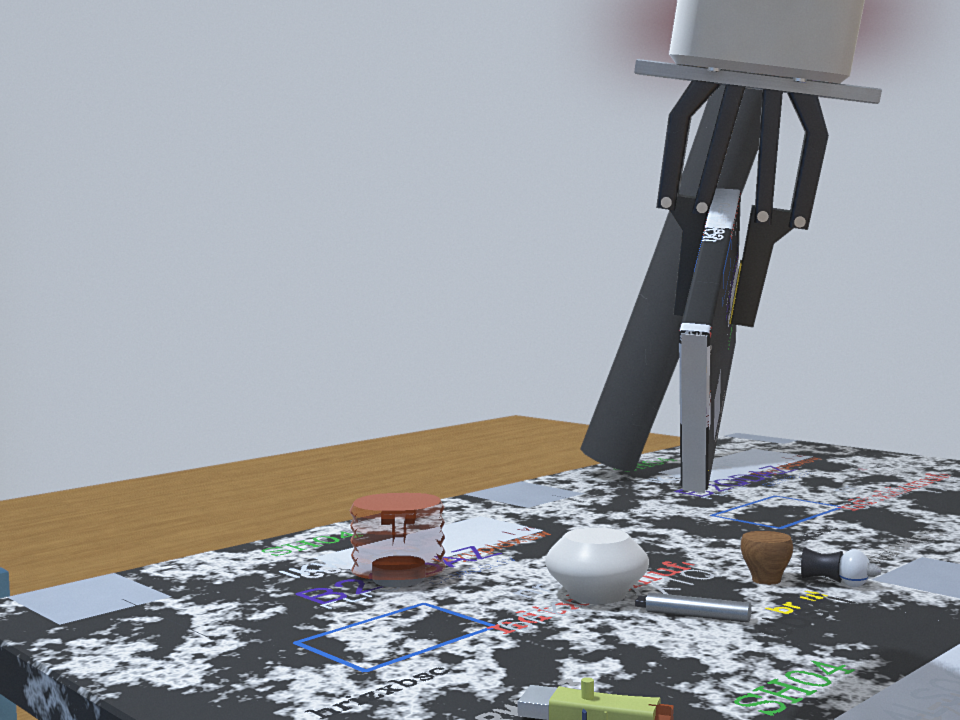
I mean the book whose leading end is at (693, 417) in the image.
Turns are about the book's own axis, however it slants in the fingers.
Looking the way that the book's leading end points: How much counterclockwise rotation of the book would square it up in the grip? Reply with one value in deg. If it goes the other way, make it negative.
7
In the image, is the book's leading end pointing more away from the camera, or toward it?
Toward
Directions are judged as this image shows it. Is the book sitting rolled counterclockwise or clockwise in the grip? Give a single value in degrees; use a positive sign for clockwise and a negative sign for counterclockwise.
-7
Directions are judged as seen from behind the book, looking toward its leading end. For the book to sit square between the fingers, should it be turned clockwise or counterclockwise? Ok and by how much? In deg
7° counterclockwise
